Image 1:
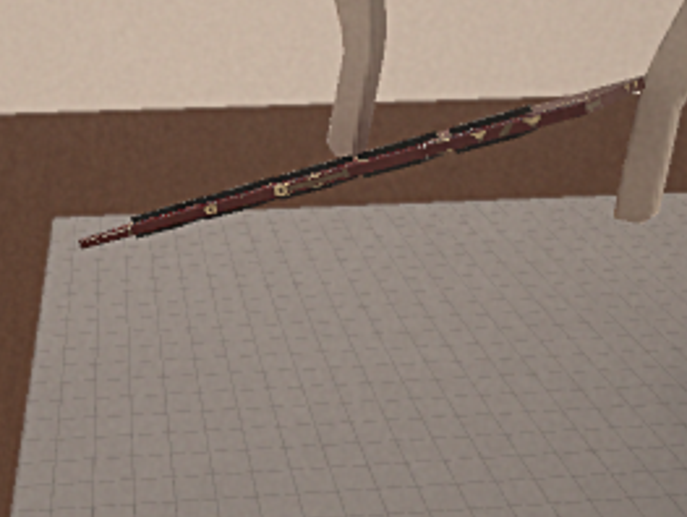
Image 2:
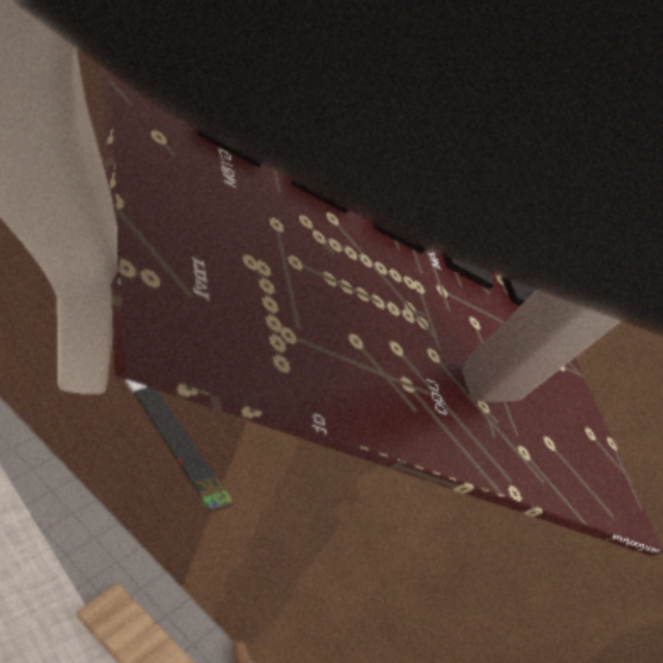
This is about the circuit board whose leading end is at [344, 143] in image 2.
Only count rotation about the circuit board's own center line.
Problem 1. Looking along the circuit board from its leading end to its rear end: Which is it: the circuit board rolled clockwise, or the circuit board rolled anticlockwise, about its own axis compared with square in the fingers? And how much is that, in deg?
Anticlockwise, 26 degrees
